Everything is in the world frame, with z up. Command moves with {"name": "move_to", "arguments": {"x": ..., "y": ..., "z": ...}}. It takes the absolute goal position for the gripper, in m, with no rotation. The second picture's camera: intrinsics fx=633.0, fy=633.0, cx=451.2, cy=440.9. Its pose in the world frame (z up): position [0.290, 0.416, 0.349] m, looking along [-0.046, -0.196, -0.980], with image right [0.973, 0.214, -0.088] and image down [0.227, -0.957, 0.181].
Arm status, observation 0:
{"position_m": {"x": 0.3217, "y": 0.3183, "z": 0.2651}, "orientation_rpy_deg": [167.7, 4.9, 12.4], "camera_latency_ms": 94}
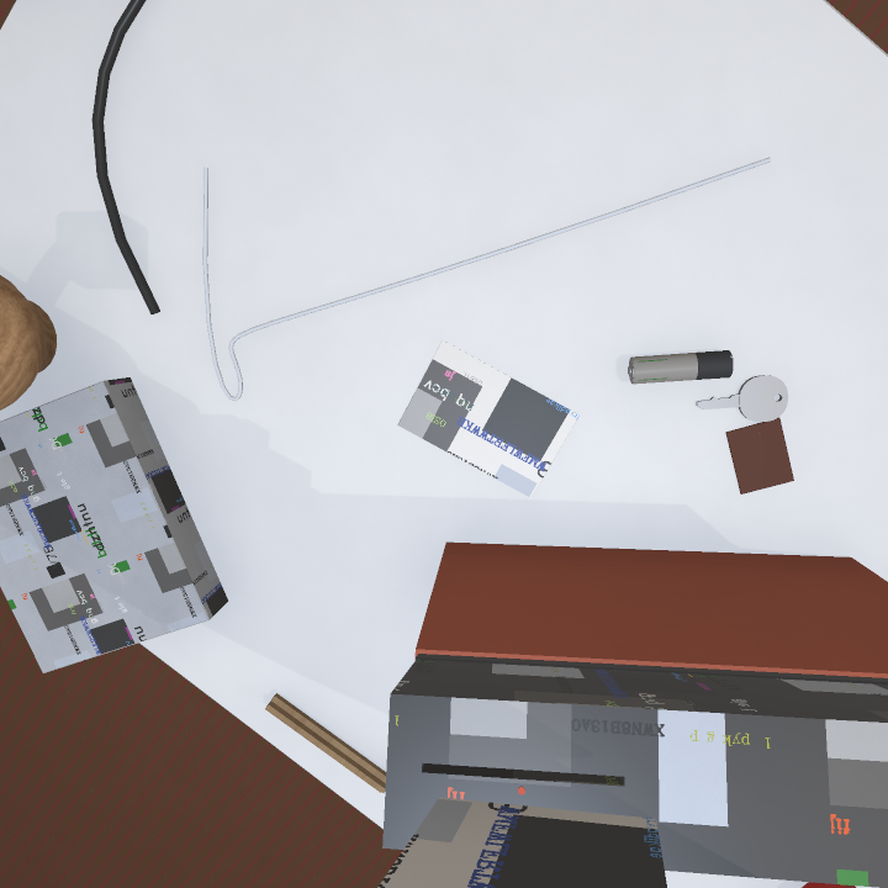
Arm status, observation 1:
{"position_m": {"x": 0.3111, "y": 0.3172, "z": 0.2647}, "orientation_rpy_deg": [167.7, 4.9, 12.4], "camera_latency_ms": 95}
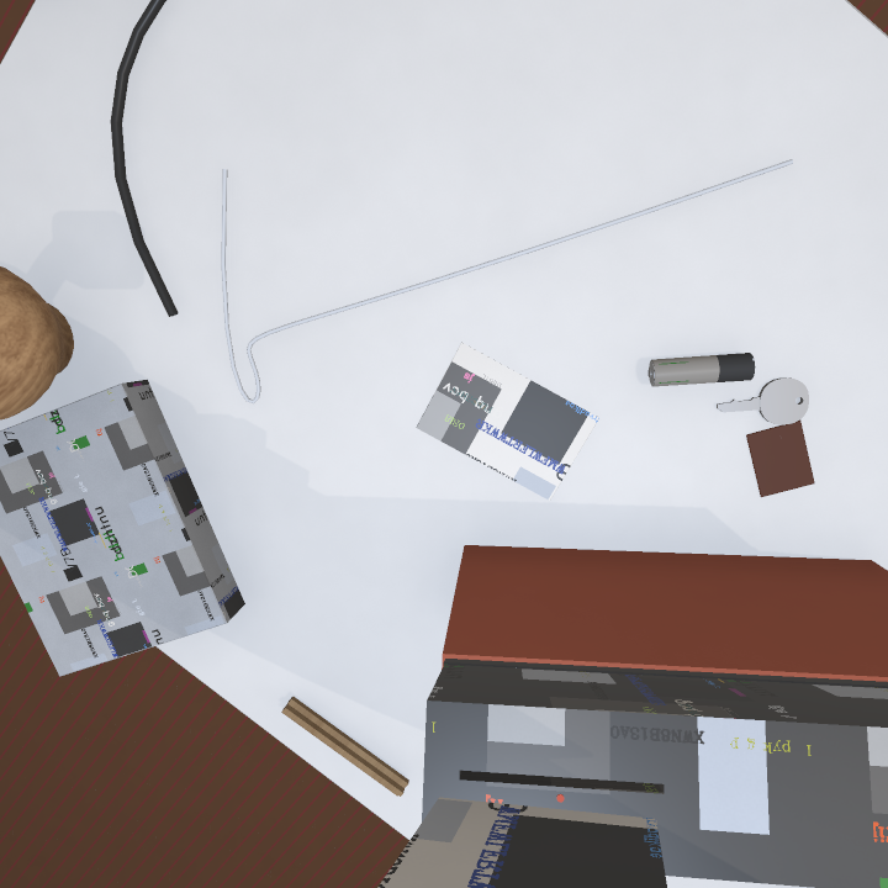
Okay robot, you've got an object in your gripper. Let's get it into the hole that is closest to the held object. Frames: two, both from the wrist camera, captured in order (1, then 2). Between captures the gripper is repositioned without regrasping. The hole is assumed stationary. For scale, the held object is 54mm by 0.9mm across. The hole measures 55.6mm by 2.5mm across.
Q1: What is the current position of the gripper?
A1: {"x": 0.3111, "y": 0.3172, "z": 0.2647}

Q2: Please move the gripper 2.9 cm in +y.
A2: {"name": "move_to", "arguments": {"x": 0.3111, "y": 0.3462, "z": 0.2647}}
